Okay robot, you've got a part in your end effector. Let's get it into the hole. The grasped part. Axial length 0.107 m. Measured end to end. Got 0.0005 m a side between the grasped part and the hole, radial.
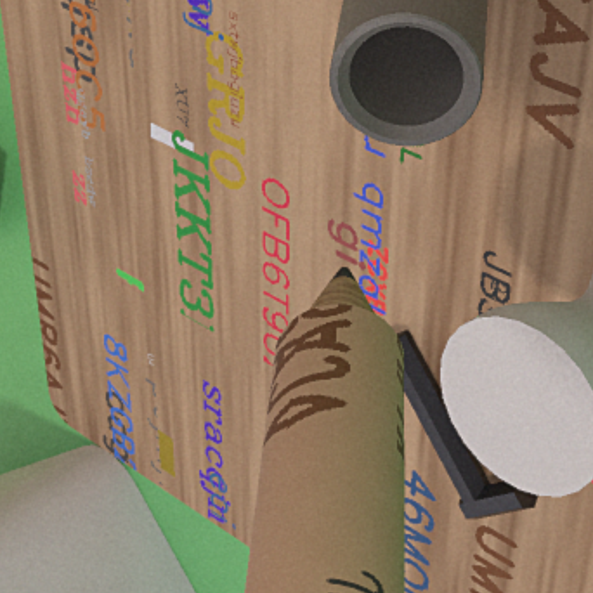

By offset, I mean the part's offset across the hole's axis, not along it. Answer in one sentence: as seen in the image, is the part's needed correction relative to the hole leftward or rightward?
Its needed correction is rightward.
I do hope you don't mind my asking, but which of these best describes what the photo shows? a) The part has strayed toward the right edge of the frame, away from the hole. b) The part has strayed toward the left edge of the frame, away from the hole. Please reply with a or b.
b
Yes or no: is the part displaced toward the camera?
No
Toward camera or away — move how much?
11.0 mm toward the camera.
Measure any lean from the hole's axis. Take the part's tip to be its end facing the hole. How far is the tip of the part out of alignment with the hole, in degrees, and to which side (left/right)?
3 degrees, left
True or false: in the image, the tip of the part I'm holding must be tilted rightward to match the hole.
True
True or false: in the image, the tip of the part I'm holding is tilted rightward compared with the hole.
False
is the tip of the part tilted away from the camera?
yes
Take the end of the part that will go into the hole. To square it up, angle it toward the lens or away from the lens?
Toward the lens
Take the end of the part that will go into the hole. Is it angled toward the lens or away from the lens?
Away from the lens
